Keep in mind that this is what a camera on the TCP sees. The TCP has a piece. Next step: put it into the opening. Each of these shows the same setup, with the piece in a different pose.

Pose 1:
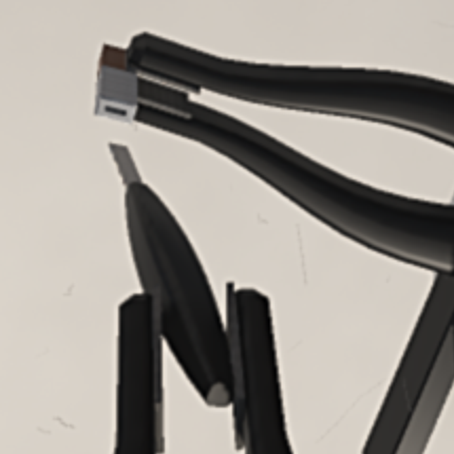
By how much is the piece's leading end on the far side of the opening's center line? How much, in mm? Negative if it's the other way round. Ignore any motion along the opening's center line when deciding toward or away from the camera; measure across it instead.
1

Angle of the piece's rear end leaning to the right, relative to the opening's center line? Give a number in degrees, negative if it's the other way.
15

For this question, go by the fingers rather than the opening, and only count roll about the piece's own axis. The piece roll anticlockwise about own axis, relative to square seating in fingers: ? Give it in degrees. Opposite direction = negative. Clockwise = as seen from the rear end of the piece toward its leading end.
-25

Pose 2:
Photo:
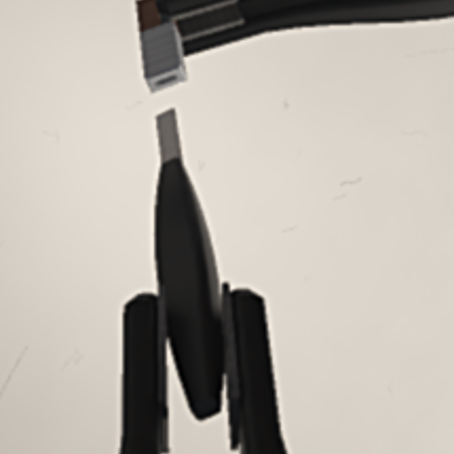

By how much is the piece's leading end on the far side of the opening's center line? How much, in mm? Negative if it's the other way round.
-3

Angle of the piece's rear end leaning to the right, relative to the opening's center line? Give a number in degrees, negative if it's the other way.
0

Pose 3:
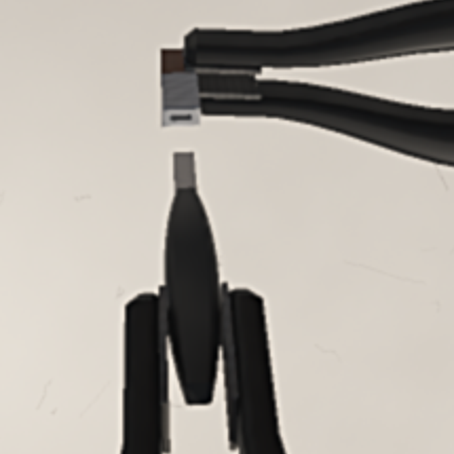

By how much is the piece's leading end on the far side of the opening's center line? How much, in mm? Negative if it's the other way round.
0

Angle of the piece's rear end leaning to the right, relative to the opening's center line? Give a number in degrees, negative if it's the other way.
0

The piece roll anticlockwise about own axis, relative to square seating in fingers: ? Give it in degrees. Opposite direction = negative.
0

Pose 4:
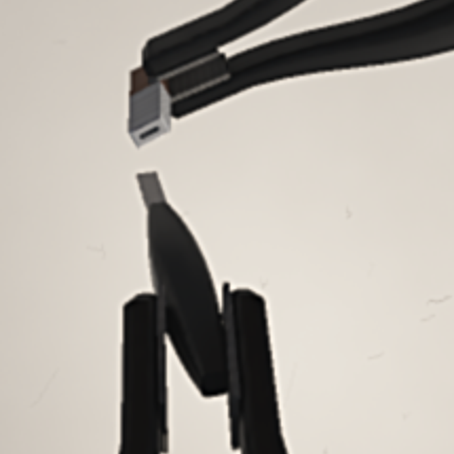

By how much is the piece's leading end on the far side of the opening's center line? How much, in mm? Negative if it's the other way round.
-1

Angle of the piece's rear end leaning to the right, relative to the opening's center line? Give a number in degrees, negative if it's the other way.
9

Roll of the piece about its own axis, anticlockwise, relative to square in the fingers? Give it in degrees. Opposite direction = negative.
0

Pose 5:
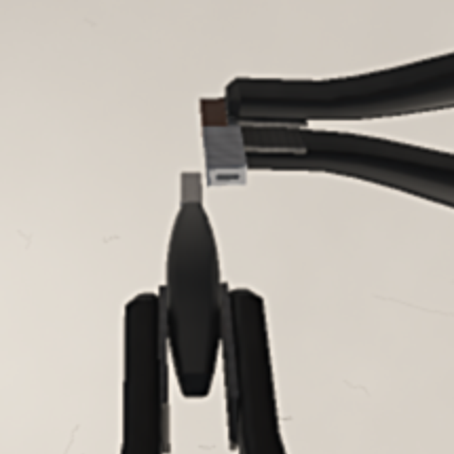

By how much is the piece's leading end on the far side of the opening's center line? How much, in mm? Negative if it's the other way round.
-3

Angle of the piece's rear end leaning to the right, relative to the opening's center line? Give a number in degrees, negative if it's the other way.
-1

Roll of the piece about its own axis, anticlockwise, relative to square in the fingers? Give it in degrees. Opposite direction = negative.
0

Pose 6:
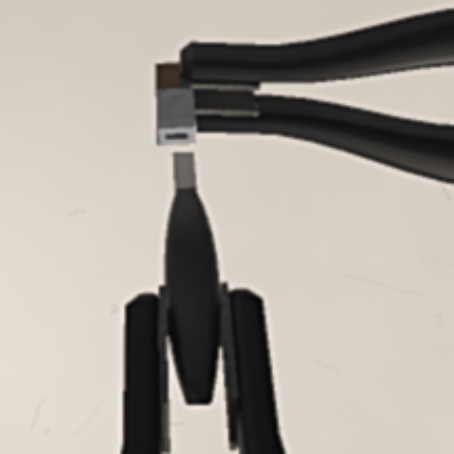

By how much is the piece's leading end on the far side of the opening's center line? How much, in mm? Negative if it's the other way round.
0

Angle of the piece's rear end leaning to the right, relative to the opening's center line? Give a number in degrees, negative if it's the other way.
0

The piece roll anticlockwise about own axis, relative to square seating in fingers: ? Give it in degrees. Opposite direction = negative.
-1

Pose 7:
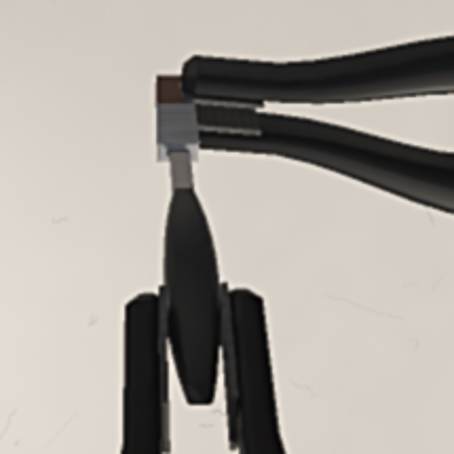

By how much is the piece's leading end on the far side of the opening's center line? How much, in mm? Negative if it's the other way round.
0

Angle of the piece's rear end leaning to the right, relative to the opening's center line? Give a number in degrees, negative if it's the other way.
1

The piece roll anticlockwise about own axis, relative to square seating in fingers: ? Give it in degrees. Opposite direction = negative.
-3

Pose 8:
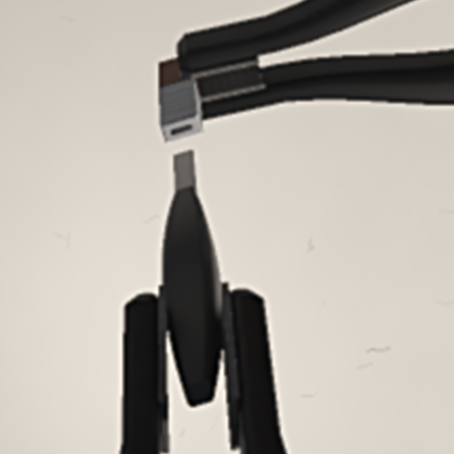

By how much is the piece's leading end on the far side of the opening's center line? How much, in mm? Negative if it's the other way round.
0

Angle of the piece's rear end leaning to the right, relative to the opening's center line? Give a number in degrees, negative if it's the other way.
0

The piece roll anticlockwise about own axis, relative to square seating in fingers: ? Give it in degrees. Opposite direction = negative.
16
